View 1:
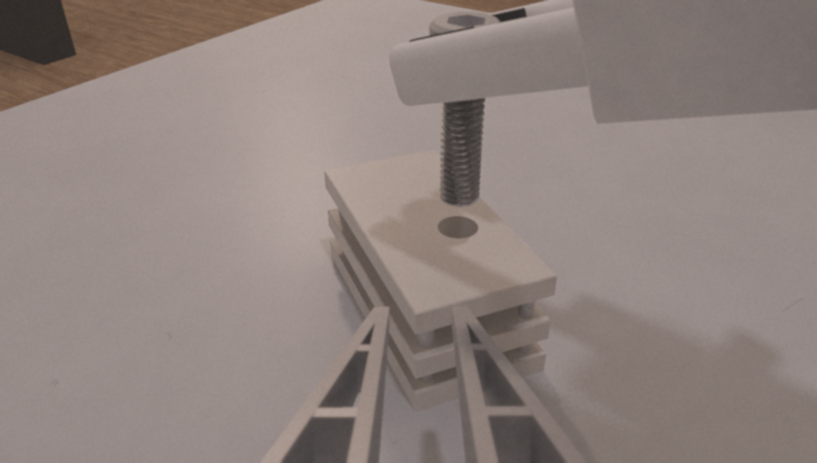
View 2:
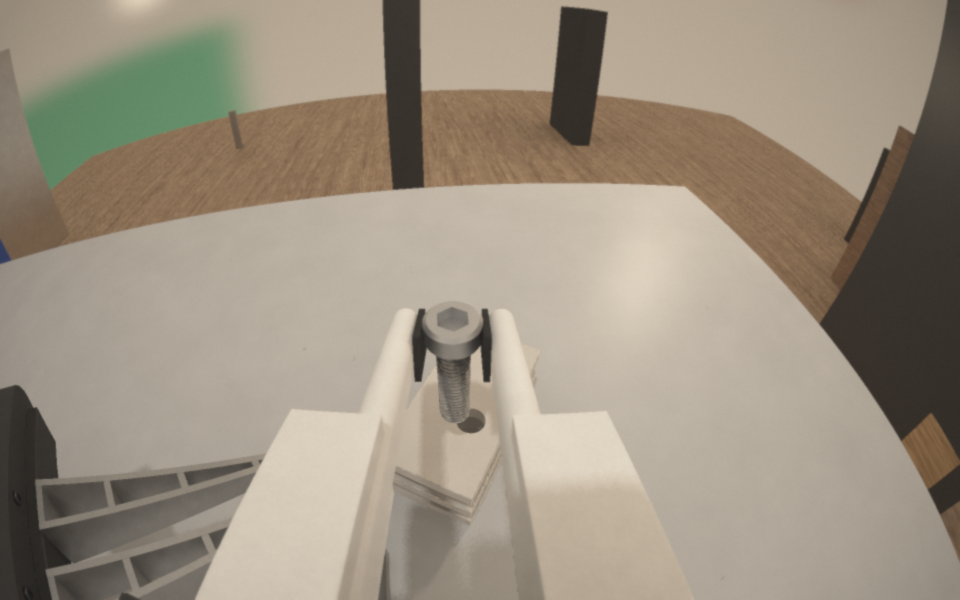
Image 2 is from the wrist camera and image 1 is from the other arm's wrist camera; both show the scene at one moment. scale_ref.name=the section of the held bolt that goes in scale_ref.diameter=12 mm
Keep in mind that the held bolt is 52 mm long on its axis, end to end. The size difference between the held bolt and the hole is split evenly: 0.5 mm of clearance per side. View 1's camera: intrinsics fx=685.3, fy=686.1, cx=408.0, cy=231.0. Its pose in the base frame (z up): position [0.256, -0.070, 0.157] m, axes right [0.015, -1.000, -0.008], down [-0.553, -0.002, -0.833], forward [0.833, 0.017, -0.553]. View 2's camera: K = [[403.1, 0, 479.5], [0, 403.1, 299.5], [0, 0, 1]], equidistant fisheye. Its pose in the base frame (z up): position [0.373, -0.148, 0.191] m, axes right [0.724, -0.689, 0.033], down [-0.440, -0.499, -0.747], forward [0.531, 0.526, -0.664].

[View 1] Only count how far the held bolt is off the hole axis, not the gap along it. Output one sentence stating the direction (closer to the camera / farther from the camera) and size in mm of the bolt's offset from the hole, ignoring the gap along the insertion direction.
The bolt is 8.6 mm closer to the camera.

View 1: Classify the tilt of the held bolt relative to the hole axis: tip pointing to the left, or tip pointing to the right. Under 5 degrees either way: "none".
none
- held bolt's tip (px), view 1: x=459, y=197
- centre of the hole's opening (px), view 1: x=457, y=227
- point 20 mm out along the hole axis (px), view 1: x=460, y=171
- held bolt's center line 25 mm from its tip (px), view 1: x=462, y=118
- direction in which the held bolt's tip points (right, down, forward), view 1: [0.01, 0.83, 0.55]
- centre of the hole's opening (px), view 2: x=470, y=420
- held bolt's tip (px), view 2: x=454, y=411
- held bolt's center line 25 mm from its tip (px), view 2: x=453, y=373
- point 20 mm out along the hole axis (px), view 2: x=471, y=394
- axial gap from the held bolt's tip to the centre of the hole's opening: 16.0 mm
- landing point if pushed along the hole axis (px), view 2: x=455, y=431
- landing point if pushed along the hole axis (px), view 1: x=457, y=242
